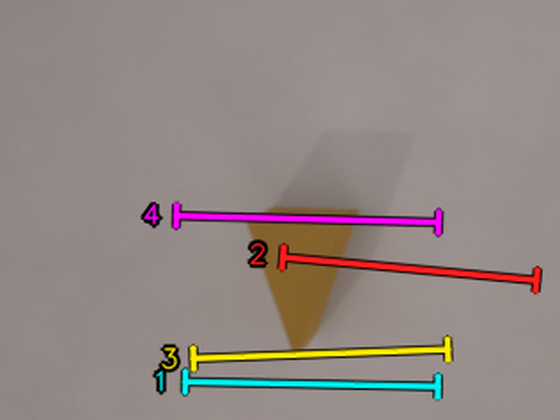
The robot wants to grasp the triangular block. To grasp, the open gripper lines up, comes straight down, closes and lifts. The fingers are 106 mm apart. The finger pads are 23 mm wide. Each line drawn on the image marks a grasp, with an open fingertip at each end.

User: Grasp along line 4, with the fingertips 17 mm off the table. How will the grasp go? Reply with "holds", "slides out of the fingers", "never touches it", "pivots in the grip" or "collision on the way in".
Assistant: holds
